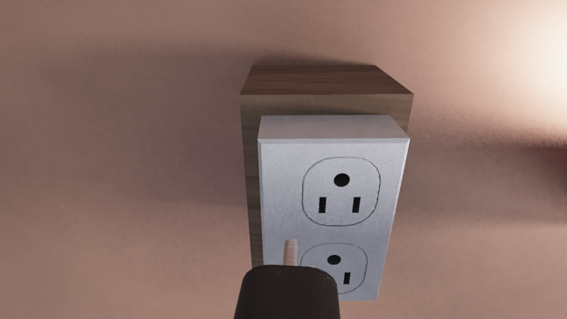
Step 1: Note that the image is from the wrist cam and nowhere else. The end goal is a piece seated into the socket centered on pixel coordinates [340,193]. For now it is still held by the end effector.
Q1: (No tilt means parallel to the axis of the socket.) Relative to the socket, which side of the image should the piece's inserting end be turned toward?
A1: Left
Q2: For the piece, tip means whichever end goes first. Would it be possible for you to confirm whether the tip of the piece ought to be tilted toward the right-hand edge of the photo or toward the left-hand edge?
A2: It ought to be tilted toward the left-hand edge.
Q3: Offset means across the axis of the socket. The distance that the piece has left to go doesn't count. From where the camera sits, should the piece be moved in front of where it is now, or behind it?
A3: in front
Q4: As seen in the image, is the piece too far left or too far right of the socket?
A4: Too far left
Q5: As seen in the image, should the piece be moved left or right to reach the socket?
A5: Right
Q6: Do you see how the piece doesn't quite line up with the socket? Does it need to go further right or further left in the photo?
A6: It needs to go further right.
